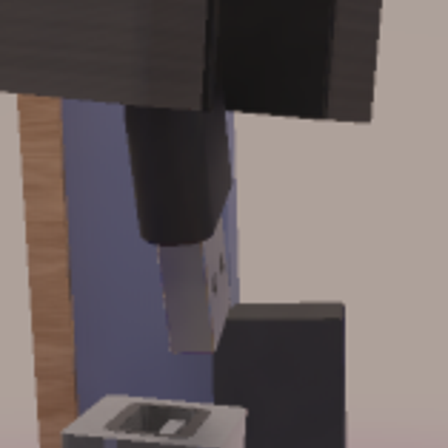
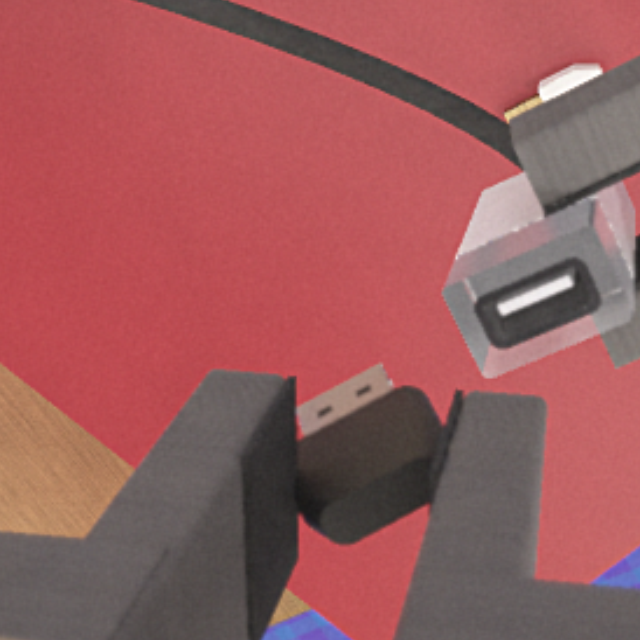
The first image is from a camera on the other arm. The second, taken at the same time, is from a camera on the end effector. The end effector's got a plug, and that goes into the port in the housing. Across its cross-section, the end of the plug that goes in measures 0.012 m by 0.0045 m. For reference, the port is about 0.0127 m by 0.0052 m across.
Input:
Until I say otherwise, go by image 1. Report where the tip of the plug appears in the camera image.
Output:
(201, 329)
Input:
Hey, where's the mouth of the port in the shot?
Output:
(159, 419)
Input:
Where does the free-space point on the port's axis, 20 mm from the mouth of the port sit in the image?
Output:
(172, 181)
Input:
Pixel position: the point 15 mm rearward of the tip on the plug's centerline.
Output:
(184, 182)
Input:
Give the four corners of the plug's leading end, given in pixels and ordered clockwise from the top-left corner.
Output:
(188, 305), (231, 304), (215, 353), (170, 354)
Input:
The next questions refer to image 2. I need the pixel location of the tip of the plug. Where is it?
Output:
(346, 399)
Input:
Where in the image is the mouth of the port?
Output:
(537, 304)
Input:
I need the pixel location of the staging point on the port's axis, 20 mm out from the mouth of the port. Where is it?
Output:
(525, 363)
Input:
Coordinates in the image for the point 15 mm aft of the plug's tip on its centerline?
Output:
(364, 446)
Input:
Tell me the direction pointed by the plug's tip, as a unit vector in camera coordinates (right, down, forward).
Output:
[-0.23, -0.44, 0.87]
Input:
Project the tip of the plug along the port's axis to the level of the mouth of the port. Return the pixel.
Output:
(353, 384)
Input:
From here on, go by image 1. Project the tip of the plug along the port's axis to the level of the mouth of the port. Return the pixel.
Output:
(198, 376)
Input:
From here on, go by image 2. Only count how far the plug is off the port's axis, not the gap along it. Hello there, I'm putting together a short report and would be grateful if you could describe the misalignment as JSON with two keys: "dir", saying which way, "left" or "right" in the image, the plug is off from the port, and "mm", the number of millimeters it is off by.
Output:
{"dir": "left", "mm": 18.2}
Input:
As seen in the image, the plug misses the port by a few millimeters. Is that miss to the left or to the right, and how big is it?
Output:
To the left, 18.2 mm
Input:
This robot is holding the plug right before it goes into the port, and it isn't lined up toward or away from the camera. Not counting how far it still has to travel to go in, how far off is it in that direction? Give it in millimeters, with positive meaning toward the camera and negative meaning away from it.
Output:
-18.7 mm
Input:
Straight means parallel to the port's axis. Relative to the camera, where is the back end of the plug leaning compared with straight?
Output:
Toward the camera
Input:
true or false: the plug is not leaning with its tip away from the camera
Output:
false
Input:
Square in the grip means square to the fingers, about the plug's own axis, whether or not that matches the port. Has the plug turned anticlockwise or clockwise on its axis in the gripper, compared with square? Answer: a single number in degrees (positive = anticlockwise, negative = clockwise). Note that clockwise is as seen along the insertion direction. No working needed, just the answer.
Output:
+28
